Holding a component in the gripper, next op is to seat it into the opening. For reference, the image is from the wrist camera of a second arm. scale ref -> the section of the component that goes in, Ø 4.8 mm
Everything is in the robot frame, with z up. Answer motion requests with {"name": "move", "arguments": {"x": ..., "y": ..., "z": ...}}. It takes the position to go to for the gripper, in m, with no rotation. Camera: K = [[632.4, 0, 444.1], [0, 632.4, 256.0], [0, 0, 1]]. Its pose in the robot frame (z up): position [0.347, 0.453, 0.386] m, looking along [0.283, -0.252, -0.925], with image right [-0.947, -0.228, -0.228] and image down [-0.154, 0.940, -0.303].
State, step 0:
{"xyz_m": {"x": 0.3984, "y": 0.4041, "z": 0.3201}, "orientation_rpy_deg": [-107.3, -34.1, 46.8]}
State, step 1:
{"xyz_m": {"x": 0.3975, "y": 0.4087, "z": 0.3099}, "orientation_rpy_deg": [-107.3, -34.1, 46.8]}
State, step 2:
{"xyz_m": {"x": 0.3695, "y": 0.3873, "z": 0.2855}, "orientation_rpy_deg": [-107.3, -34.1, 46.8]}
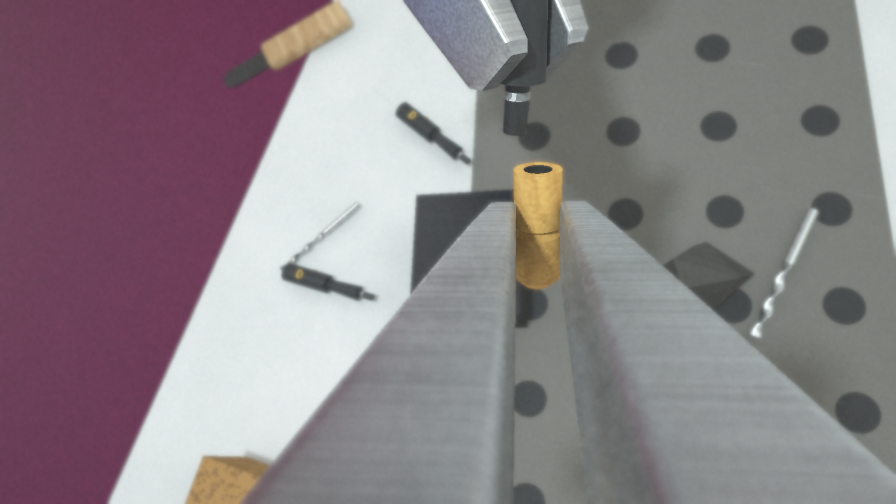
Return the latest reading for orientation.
[-107.3, -34.1, 46.8]
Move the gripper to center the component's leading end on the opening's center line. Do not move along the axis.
{"name": "move", "arguments": {"x": 0.3639, "y": 0.3902, "z": 0.2892}}
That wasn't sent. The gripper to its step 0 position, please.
{"name": "move", "arguments": {"x": 0.3984, "y": 0.4041, "z": 0.3201}}
